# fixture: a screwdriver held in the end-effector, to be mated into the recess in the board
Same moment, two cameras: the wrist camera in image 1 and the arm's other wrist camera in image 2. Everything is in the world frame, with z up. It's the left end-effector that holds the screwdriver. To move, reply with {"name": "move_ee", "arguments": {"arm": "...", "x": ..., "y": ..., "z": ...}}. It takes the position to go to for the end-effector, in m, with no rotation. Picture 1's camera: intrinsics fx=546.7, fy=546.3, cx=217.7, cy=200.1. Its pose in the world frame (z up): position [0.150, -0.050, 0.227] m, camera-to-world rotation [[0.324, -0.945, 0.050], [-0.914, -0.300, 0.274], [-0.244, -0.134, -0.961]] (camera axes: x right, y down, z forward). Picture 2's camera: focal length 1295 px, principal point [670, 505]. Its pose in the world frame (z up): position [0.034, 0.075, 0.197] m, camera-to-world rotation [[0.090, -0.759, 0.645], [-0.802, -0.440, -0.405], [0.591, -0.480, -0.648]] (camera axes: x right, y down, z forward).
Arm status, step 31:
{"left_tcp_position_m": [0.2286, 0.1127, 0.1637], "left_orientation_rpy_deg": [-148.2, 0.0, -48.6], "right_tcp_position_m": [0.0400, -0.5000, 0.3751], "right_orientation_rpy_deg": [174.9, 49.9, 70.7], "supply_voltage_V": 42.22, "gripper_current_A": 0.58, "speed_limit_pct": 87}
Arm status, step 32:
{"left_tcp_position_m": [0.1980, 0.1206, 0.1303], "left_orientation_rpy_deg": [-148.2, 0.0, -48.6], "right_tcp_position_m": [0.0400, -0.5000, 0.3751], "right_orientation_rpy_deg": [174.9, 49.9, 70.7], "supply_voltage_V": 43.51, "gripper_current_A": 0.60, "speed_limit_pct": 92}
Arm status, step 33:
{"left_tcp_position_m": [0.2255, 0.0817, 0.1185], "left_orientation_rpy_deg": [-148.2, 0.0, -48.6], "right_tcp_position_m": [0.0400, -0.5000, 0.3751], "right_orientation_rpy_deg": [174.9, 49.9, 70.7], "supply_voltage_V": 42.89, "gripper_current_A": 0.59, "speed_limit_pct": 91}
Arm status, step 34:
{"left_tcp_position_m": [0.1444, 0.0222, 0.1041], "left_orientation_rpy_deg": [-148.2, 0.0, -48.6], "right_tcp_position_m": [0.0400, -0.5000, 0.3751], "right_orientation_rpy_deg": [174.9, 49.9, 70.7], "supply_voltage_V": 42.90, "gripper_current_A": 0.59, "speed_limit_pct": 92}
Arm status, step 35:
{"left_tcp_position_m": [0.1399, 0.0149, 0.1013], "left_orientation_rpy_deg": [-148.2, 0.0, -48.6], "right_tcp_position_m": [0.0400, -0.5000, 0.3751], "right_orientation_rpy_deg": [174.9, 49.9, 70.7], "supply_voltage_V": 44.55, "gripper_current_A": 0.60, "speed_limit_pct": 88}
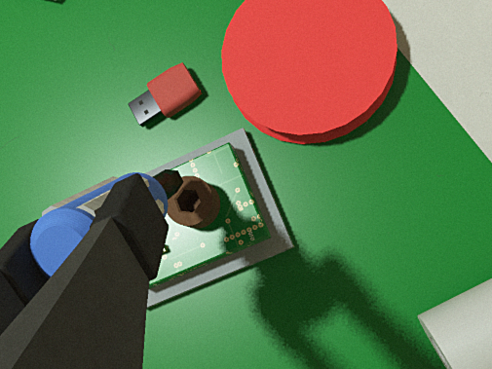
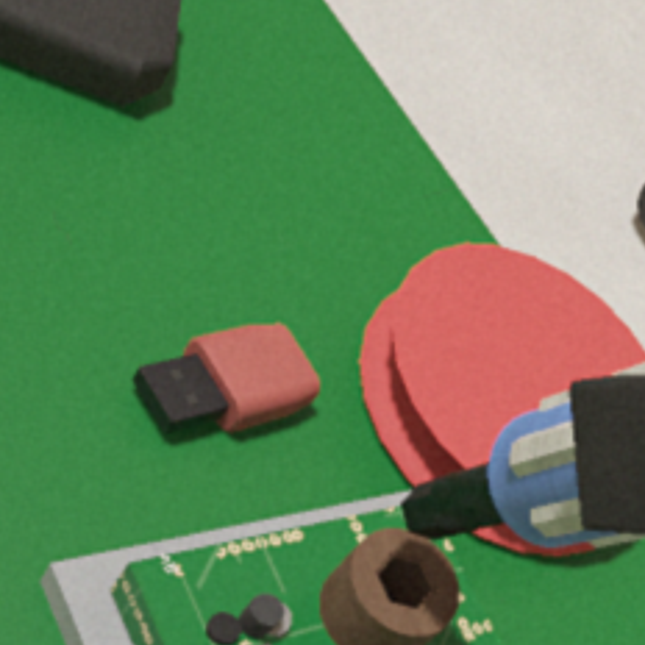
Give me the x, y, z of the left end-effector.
[0.1399, 0.0149, 0.1013]

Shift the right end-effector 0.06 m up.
{"name": "move_ee", "arguments": {"arm": "right", "x": 0.0400, "y": -0.5000, "z": 0.4351}}

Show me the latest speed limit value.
88%

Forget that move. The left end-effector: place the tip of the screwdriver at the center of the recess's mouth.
{"name": "move_ee", "arguments": {"arm": "left", "x": 0.1352, "y": 0.0106, "z": 0.0894}}
